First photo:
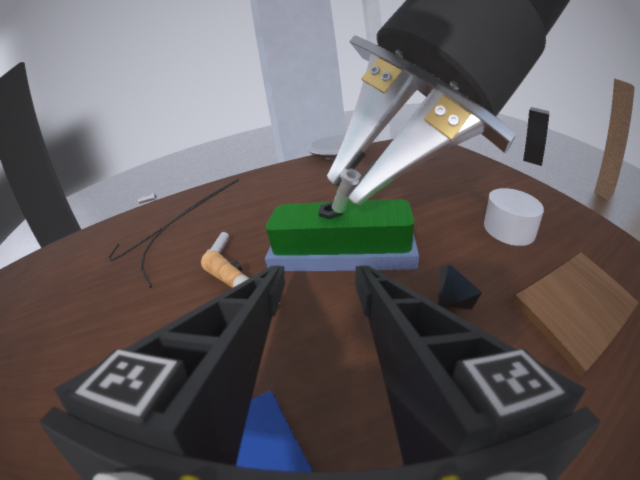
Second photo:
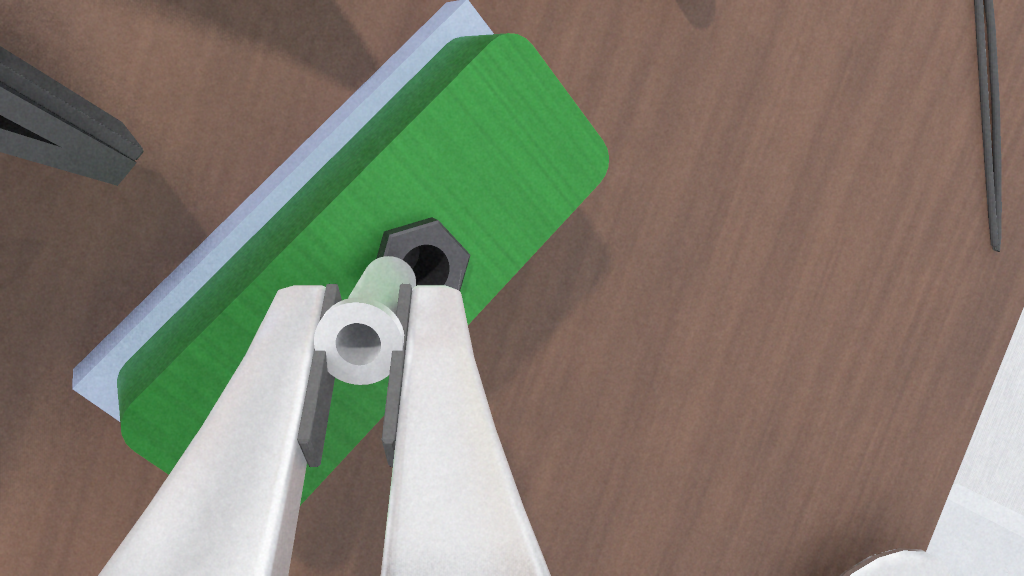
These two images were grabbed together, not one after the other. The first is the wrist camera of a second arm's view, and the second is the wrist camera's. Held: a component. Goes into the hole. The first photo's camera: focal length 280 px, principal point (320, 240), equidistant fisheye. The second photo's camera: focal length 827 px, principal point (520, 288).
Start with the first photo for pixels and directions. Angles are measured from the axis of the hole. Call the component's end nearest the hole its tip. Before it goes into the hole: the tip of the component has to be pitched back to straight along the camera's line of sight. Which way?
Toward the lens
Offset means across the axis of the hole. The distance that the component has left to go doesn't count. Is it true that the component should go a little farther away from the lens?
Yes
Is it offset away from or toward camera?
Toward
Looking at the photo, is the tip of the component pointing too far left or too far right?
It's pointing too far left.
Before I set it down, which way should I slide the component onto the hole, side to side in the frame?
Left
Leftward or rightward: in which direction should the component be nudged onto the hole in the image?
Leftward
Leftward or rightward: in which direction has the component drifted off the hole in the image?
Rightward
